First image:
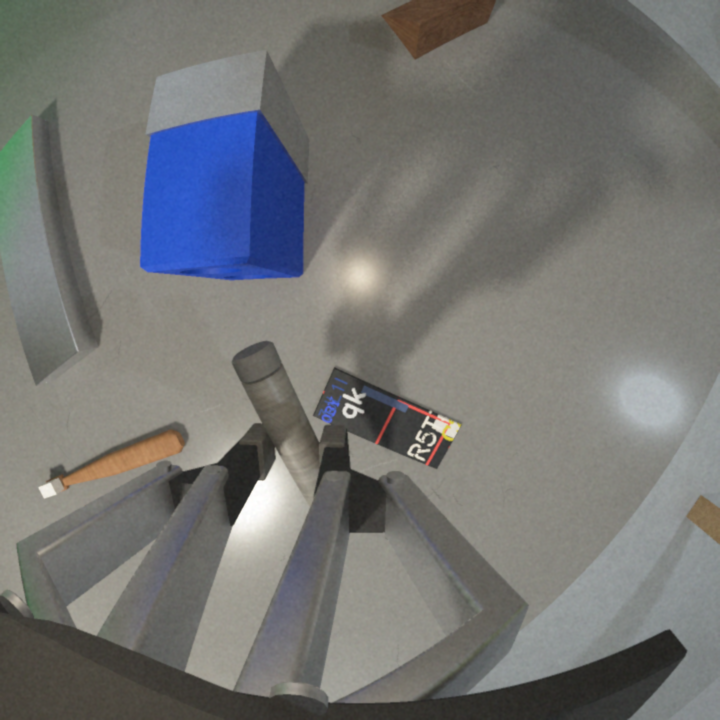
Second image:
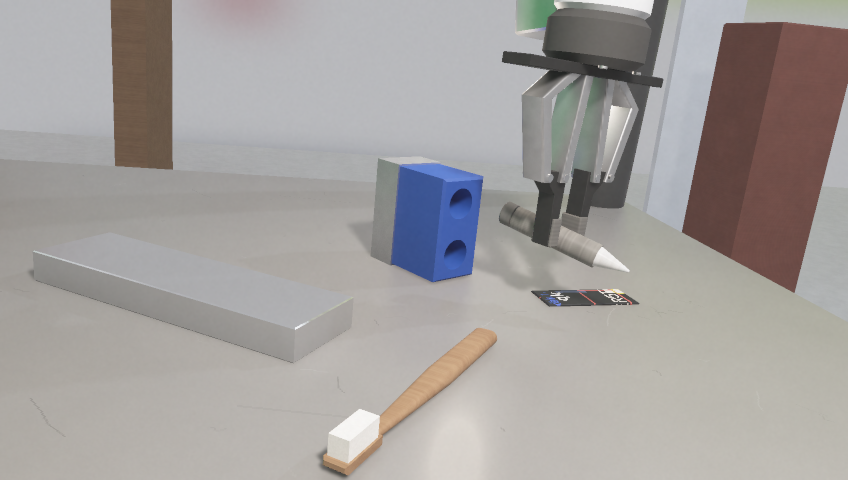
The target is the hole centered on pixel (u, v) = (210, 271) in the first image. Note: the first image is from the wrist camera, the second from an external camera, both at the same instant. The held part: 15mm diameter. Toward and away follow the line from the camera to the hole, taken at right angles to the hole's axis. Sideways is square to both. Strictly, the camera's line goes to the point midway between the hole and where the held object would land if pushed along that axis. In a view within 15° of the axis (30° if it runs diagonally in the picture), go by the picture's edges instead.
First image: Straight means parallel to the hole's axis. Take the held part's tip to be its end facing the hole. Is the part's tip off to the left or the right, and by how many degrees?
The left, 22.2°
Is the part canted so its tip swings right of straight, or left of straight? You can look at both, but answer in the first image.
Left
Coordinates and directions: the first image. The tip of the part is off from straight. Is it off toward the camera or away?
toward
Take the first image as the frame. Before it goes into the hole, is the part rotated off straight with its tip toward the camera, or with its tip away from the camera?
It's rotated with its tip toward the camera.
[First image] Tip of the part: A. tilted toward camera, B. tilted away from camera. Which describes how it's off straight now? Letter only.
A
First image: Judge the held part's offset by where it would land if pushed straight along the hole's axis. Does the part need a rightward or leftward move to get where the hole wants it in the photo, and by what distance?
Leftward, 12.5 mm
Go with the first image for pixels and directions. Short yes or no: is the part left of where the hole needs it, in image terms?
No
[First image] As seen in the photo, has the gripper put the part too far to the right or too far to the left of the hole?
It has put it too far to the right.
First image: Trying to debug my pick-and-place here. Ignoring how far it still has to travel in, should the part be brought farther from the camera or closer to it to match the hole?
Farther
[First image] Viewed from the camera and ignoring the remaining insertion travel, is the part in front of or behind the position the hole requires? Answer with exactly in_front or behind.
in_front
